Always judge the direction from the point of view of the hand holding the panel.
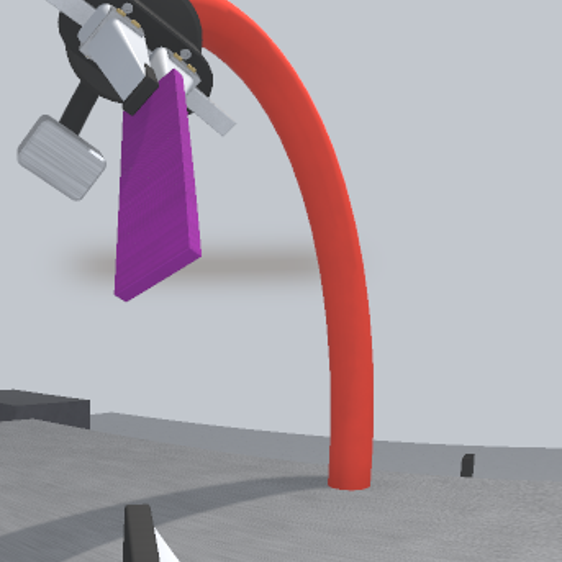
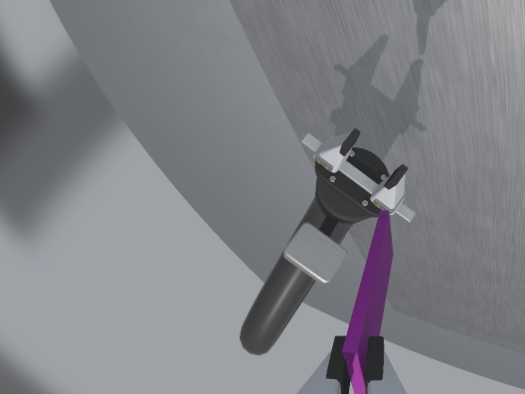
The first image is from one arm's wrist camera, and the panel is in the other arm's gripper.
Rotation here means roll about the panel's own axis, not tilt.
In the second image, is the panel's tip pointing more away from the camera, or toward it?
Away
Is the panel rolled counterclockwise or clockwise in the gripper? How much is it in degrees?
Counterclockwise, 5.0°
